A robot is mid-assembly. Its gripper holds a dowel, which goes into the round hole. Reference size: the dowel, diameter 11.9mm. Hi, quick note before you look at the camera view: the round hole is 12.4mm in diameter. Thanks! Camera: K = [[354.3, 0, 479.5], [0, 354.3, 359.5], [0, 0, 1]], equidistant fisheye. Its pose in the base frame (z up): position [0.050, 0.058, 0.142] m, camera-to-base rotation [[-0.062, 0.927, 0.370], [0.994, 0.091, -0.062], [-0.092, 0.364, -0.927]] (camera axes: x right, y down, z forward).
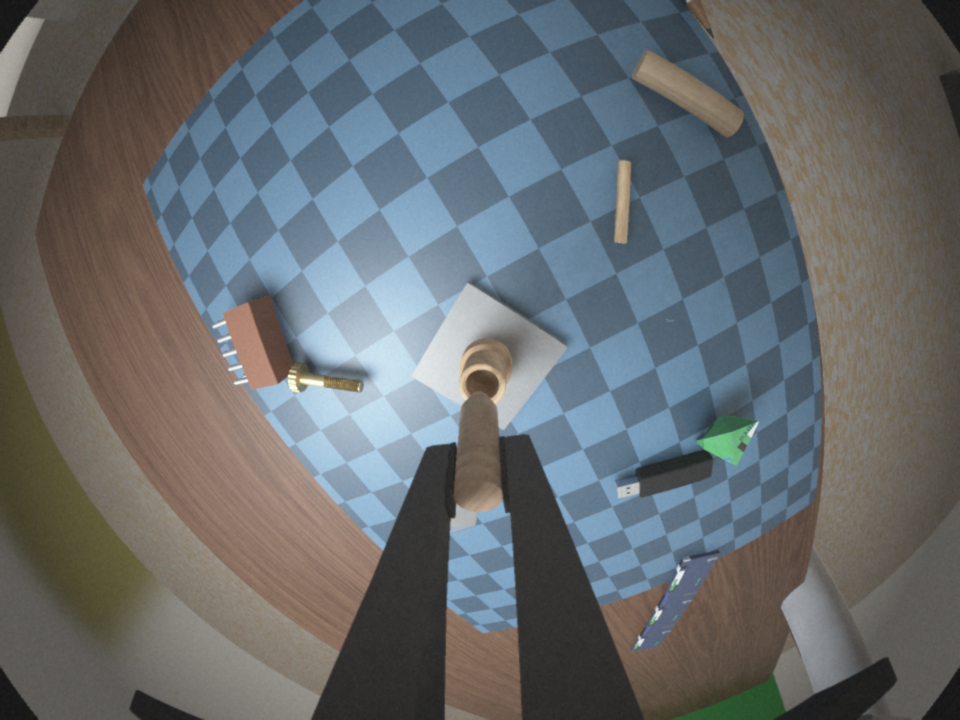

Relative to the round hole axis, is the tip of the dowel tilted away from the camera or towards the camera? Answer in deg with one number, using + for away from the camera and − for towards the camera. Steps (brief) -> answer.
Tip at (479, 399)
30 mm back along its center line: (478, 462)
If it were straight, that would be at (468, 452)
The difference has a component of 8.0 px away from the camera
At about 2.99 px/mm, that's 8.0 / 2.99 = 2.7 mm
Its rear end leans asin(2.7 / 30) = 5° that way, so its tip points towards the camera
So: -5
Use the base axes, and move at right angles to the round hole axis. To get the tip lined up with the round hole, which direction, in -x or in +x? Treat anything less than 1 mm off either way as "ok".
ok
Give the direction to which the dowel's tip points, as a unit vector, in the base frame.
[-0.10, -0.10, -0.99]
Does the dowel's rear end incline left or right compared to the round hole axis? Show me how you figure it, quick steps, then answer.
Tip at (479, 399)
30 mm back along its center line: (478, 462)
If it were straight, that would be at (468, 452)
The difference has a component of 12.4 px right
At about 3.83 px/mm, that's 12.4 / 3.83 = 3.2 mm
Its rear end leans asin(3.2 / 30) = 6° that way, so its tip points left
So: Right
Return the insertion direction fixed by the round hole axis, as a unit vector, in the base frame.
[0.00, 0.00, -1.00]
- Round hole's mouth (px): (482, 386)
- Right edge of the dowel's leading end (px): (488, 400)
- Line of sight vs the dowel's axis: 34 degrees
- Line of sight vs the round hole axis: 26 degrees
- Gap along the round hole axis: 10.2 mm
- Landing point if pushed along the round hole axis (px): (481, 386)
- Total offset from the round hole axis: 0.2 mm
